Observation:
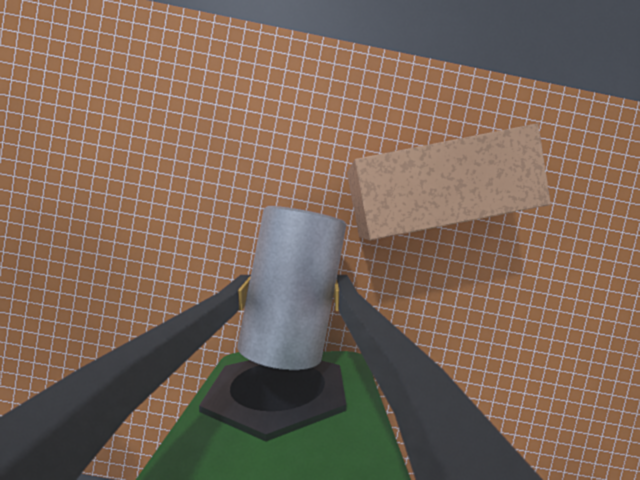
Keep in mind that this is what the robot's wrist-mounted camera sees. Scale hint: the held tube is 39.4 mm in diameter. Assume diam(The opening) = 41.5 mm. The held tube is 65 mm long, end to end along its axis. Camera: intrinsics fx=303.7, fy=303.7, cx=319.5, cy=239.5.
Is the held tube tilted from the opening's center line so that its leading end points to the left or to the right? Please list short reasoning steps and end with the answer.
Leading end at (280, 350)
50 mm back along its center line: (300, 245)
If it were straight, that would be at (279, 243)
The difference has a component of 21.1 px to the right
At about 2.16 px/mm, that's 21.1 / 2.16 = 9.8 mm
Its rear end leans asin(9.8 / 50) = 11° that way, so its leading end points to the left
=> Left
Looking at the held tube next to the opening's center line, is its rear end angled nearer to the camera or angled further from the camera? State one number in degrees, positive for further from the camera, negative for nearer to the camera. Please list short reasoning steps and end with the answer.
If it were straight, the held tube would be seen about 67° from end-on
It's seen about 70° from end-on
Its rear end leans 70 - 67 = 3° further from the camera, so its leading end points nearer to the camera
=> 3
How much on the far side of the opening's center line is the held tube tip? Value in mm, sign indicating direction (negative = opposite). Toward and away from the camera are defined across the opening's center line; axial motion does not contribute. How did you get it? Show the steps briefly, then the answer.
Leading end at (280, 350), opening at (278, 382)
Gap along the axis ≈ 11.3 mm
Pushed straight in, it lands at (280, 374)
Its miss has a component of 8.5 px further from the camera
Scale that way ≈ 1.1 px/mm
Offset = 8.5 / 1.1 = 7.7 mm
=> 7.7
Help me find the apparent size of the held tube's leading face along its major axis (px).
85 px
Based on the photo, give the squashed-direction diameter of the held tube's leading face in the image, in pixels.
31 px
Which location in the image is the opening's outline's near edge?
(278, 411)
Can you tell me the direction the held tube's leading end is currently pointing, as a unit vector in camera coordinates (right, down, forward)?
[-0.19, 0.98, -0.02]
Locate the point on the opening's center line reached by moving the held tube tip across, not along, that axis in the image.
(278, 357)
